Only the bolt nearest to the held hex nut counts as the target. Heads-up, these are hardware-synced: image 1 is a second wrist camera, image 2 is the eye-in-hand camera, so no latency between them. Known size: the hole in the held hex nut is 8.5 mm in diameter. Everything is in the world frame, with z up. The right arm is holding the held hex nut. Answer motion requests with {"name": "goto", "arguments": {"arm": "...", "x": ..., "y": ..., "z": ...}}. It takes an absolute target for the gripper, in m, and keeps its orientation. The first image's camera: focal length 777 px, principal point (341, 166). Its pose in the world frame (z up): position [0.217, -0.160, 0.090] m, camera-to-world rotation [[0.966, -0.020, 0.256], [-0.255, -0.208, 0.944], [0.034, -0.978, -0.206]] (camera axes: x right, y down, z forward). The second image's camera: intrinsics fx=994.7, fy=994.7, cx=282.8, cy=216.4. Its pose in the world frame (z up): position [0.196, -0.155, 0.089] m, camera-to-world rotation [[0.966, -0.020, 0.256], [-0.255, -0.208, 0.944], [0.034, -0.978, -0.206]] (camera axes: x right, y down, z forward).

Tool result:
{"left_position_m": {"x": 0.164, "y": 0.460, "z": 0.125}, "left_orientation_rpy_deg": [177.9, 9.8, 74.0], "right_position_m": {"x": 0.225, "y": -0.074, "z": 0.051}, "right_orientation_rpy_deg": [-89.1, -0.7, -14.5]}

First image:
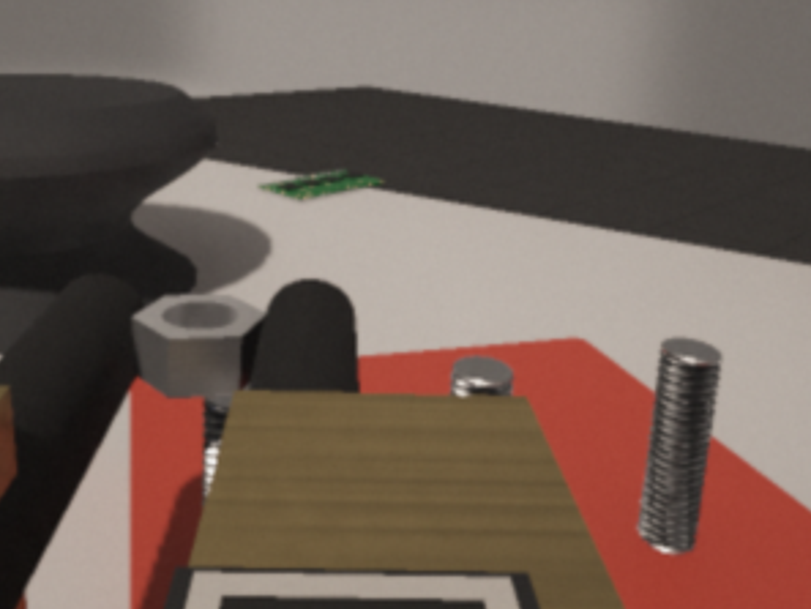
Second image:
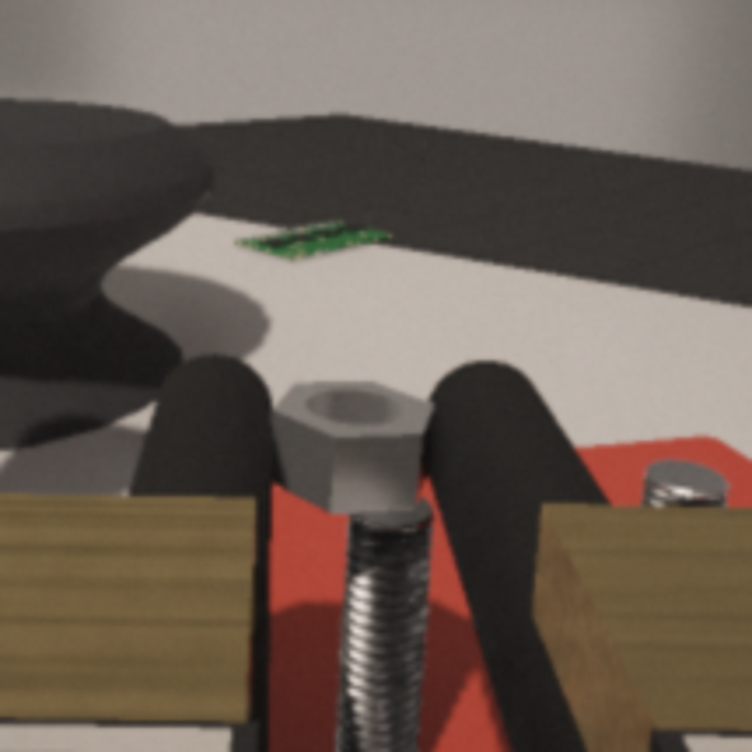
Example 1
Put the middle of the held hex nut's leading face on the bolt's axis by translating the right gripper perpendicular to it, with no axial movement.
{"name": "goto", "arguments": {"arm": "right", "x": 0.229, "y": -0.073, "z": 0.051}}

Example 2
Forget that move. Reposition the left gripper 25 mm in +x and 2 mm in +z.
{"name": "goto", "arguments": {"arm": "left", "x": 0.189, "y": 0.460, "z": 0.127}}

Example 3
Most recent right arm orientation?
[-89.1, -0.7, -14.5]
